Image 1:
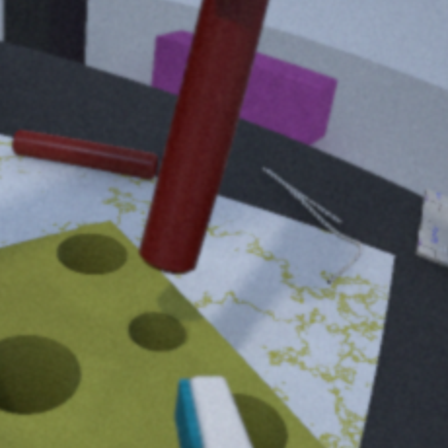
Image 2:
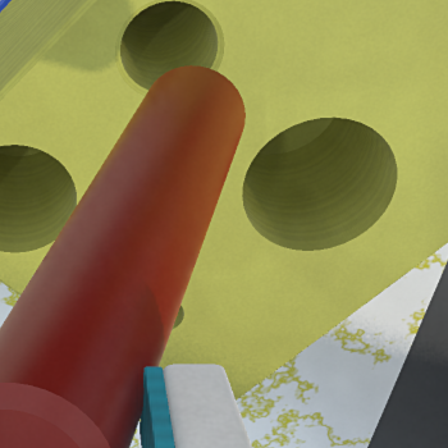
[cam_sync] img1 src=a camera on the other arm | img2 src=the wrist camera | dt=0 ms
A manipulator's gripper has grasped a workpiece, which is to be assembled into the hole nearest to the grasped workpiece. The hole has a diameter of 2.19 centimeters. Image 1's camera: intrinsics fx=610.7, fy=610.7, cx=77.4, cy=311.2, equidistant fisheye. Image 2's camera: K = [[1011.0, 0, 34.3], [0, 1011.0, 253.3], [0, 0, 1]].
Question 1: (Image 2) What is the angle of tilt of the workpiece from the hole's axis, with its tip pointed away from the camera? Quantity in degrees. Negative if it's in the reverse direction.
+10
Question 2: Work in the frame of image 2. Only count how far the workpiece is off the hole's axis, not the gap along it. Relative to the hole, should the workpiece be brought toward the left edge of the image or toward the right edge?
It should be brought toward the left edge.
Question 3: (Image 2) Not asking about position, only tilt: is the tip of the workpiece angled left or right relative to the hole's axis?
right
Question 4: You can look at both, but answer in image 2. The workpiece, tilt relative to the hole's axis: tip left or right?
right
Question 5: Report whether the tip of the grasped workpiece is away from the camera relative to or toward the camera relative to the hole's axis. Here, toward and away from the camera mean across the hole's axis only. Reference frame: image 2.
away
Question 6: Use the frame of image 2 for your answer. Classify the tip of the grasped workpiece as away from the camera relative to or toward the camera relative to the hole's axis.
away
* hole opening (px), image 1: (157,328)
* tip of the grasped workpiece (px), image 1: (165,264)
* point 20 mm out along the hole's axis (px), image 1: (164,286)
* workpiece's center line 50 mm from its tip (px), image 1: (205,120)
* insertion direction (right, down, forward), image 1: [-0.03, 0.76, 0.65]
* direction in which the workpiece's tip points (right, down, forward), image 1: [-0.21, 0.88, 0.42]
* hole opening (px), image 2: (169,50)
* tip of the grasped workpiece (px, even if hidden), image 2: (195,111)
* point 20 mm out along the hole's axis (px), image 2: (180,87)
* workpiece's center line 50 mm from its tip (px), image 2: (141,223)
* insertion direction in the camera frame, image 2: [0.00, -0.55, 0.83]
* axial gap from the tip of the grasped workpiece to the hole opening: 30.5 mm
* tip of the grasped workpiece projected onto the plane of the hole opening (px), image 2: (177,52)
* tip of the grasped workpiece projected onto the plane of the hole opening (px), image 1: (155,331)
